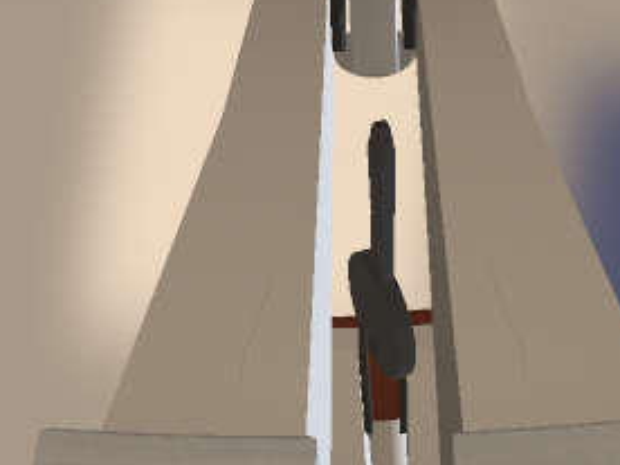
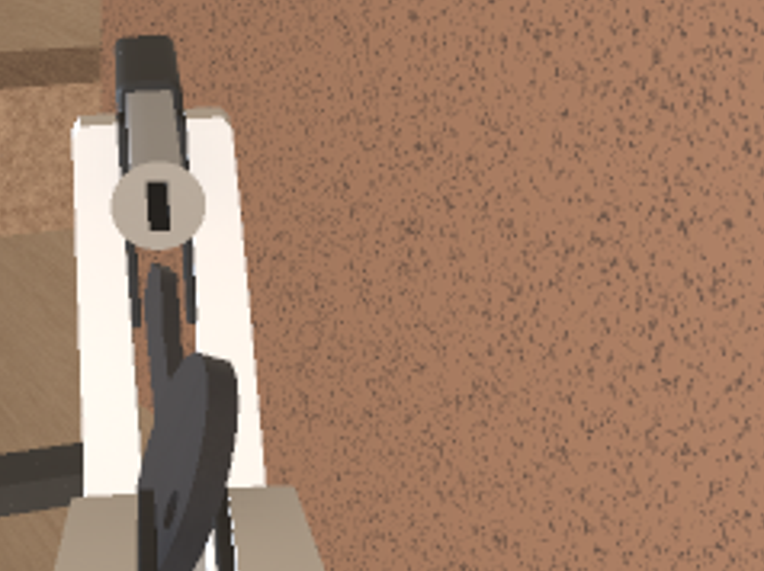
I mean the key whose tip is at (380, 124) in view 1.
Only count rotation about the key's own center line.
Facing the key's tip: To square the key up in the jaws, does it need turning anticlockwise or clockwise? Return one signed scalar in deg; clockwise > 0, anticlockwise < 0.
22
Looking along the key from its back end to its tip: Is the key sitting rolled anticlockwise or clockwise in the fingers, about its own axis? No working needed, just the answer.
clockwise
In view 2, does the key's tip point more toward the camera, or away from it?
away
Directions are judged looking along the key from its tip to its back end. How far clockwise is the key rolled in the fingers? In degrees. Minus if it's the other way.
-22
